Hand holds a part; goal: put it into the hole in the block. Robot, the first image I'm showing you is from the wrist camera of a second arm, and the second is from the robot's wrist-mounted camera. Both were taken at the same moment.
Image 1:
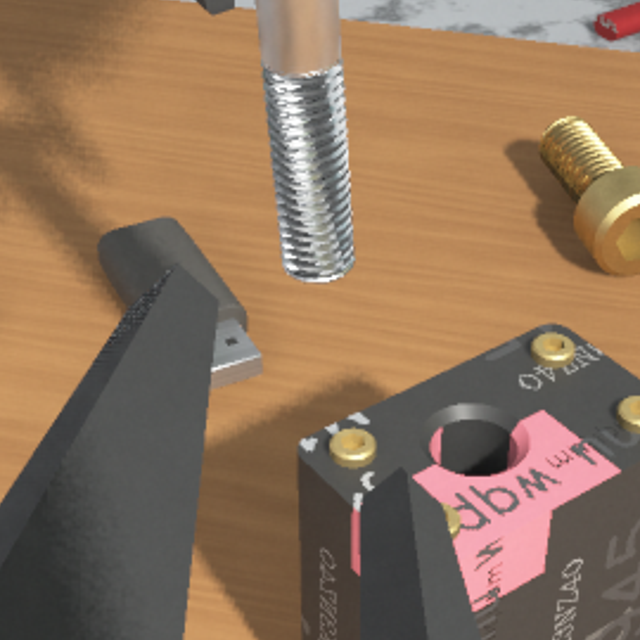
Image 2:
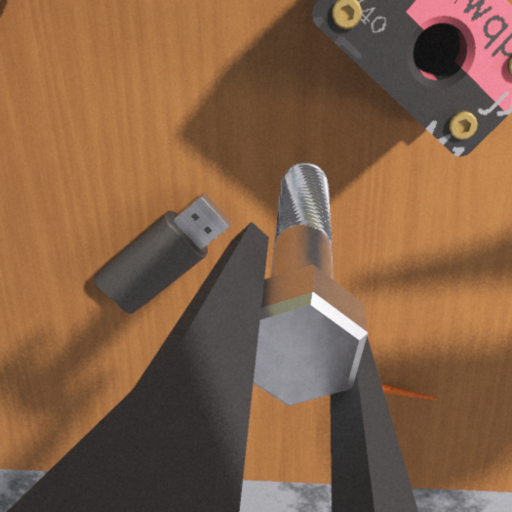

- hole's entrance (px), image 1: (474, 439)
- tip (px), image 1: (318, 263)
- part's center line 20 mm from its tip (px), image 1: (307, 133)
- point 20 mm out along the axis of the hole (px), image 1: (485, 303)
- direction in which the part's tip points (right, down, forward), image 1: [0.06, 0.73, 0.68]
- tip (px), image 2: (304, 184)
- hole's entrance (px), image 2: (441, 52)
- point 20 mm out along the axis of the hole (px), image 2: (457, 68)
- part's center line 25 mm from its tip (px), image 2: (303, 236)
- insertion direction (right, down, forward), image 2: [0.04, -0.46, 0.89]
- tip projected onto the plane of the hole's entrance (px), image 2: (305, 179)
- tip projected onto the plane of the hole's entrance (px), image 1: (318, 285)
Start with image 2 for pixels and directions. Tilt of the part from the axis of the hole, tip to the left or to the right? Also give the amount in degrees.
3° left
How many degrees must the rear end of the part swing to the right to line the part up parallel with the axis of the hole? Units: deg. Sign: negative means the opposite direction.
-3
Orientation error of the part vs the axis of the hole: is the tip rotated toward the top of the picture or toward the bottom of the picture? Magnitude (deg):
3° up
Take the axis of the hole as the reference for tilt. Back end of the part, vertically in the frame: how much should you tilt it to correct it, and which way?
3°, up
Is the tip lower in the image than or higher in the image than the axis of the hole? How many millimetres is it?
25.5 mm lower
